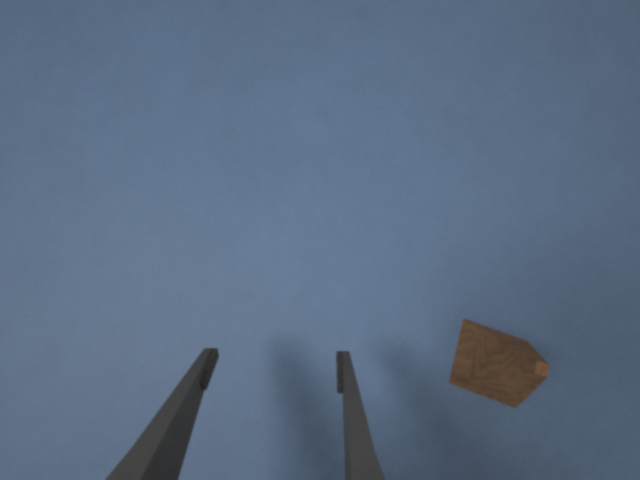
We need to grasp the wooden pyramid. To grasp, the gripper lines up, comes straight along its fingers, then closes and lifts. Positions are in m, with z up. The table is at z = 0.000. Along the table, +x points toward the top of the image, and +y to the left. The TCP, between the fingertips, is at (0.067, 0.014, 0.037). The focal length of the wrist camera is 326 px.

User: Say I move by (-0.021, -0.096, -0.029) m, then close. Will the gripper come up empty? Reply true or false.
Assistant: true

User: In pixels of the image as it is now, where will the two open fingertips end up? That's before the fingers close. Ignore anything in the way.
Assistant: (452, 399) and (553, 402)

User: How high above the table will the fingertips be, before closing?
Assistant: 0.009 m
